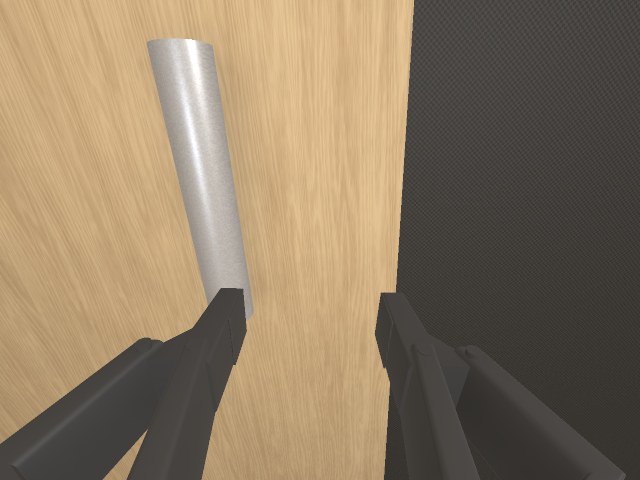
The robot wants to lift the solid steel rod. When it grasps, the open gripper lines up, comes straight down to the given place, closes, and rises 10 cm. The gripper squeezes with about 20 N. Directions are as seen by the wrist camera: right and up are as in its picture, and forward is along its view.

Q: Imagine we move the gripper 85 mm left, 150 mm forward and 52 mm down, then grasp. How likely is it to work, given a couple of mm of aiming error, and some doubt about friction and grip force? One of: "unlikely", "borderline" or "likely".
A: unlikely

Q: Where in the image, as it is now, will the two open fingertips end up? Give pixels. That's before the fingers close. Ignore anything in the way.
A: (198, 325) and (258, 327)
